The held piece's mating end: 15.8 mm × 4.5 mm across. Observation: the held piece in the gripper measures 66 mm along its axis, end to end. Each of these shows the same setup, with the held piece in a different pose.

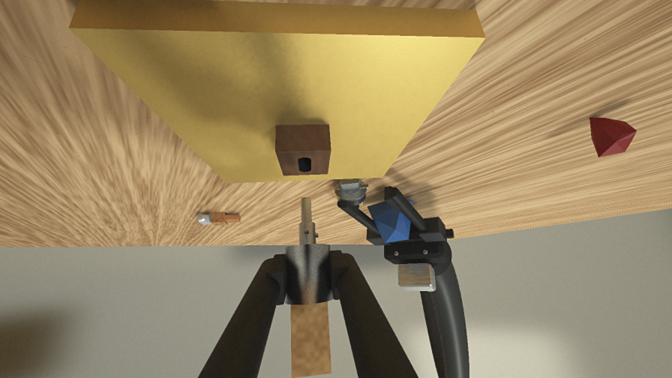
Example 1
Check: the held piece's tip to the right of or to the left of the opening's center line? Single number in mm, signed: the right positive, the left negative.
0.0

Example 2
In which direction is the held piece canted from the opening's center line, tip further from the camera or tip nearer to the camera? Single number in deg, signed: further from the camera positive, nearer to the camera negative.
0.0

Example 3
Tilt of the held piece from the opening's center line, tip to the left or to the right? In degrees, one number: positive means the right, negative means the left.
0.0
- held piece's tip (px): (306, 201)
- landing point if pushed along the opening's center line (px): (304, 165)

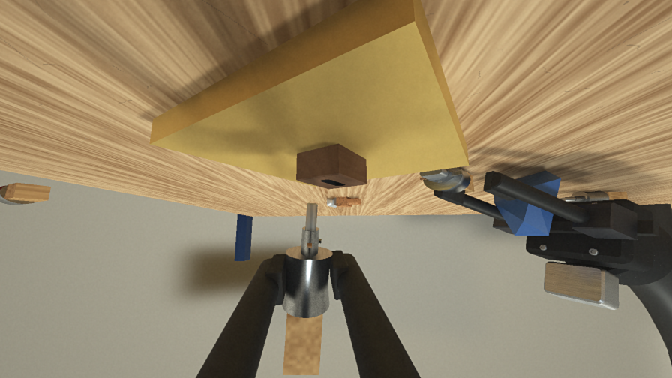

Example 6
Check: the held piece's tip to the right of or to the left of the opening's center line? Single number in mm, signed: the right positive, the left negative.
-9.8

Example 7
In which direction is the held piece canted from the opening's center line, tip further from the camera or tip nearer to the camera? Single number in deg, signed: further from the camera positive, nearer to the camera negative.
-7.9

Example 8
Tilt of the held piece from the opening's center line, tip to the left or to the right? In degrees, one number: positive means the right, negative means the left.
+3.5
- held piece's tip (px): (312, 203)
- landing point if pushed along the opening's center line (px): (312, 176)

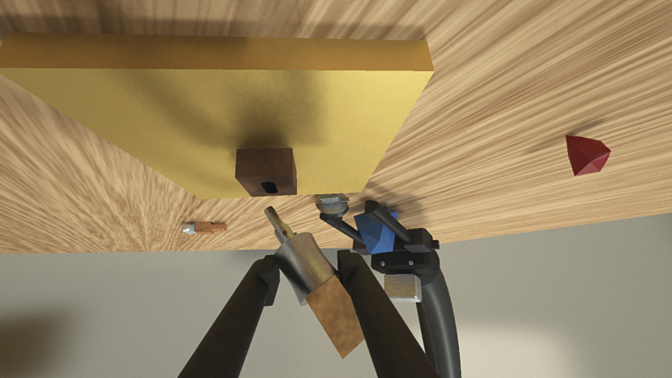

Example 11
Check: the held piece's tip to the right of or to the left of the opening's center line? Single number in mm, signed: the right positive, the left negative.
+0.6

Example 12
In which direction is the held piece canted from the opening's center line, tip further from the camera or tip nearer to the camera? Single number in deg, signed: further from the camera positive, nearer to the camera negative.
+19.0

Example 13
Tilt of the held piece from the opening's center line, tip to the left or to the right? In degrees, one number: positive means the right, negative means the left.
-28.8
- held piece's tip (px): (271, 214)
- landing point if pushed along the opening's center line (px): (271, 190)

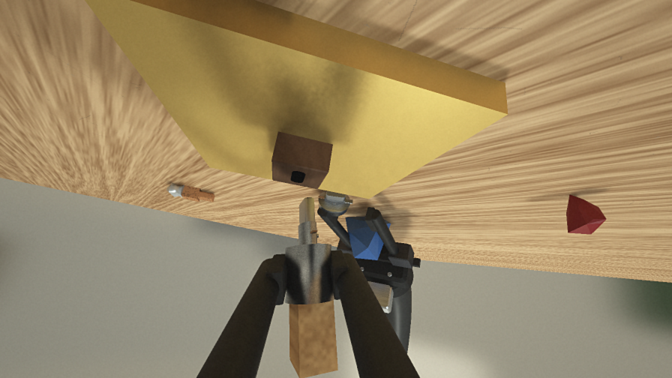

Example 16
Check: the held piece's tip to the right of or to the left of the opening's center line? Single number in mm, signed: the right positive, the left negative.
+6.0

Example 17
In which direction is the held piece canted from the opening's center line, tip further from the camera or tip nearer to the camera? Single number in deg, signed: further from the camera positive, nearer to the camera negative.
+3.0

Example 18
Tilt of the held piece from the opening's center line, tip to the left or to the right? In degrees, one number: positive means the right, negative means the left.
-11.4
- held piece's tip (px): (306, 201)
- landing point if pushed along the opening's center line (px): (309, 180)
